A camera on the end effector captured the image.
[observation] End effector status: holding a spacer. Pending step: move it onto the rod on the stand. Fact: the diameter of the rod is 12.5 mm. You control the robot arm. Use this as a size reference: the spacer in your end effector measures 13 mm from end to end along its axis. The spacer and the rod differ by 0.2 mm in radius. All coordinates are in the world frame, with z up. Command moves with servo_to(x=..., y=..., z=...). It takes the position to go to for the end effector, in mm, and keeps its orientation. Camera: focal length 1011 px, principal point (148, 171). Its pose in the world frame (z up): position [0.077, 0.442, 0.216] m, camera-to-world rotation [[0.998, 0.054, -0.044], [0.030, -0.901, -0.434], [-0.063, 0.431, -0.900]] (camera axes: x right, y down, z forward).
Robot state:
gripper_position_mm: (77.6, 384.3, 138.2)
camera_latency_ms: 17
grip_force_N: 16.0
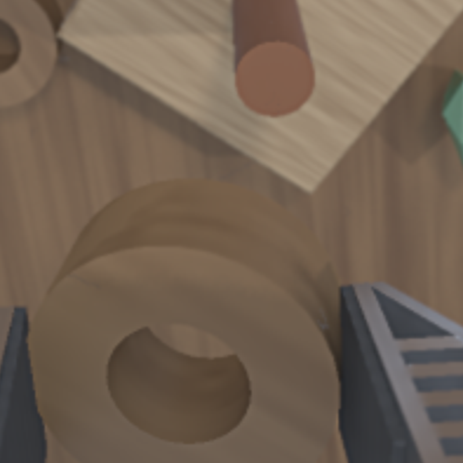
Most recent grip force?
16.0 N
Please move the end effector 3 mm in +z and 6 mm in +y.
servo_to(x=77.6, y=390.3, z=141.2)
